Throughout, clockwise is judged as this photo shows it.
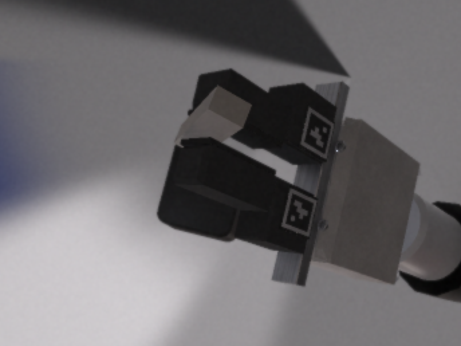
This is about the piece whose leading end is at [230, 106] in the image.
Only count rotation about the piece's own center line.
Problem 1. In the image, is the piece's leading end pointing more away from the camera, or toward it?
Toward

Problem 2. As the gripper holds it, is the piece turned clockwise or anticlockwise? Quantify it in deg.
Clockwise, 7°
